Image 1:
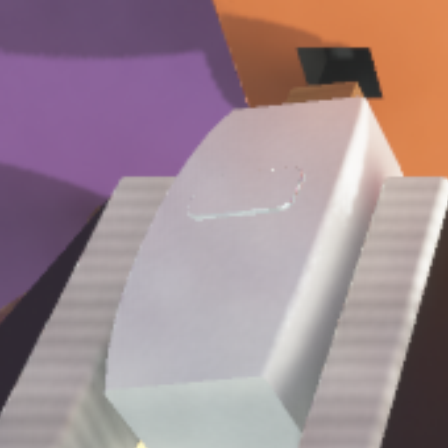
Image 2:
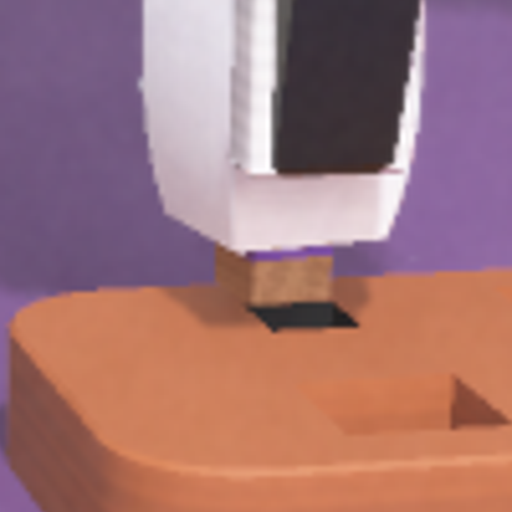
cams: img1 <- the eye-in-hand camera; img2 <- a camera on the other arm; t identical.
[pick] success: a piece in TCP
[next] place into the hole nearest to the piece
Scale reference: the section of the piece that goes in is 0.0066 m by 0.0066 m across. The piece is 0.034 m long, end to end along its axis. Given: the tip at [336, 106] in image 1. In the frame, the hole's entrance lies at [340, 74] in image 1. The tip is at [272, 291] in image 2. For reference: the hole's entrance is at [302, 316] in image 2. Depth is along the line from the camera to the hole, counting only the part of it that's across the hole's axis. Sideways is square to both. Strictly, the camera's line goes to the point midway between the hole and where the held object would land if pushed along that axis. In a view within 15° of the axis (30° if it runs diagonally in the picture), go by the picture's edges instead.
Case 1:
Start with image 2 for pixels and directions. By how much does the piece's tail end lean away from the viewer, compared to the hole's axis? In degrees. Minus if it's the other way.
0
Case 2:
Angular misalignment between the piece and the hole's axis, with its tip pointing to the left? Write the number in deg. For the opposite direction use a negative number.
0
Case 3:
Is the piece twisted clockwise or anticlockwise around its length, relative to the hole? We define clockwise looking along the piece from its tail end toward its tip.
Anticlockwise
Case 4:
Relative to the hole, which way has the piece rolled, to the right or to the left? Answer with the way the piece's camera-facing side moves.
Right
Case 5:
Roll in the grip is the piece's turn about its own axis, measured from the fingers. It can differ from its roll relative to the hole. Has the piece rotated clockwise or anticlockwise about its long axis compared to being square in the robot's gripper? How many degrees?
Anticlockwise, 8°
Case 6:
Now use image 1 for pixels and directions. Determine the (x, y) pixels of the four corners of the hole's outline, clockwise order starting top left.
[295, 48], [370, 48], [383, 99], [311, 99]
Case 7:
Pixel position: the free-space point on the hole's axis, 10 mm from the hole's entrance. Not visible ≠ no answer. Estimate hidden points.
[310, 153]
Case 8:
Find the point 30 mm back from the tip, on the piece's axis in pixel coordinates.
[232, 383]
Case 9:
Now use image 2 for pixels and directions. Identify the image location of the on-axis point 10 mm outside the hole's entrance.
[307, 190]
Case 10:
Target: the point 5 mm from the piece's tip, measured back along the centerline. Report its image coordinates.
[274, 228]
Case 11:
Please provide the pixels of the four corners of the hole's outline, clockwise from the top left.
[243, 305], [332, 301], [362, 326], [272, 331]
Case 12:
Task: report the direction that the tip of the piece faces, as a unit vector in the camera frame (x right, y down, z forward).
[0.00, 0.96, 0.26]
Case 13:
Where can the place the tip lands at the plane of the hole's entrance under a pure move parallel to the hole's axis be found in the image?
[271, 316]
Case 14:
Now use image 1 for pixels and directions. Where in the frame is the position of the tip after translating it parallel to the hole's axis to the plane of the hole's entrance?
[342, 91]
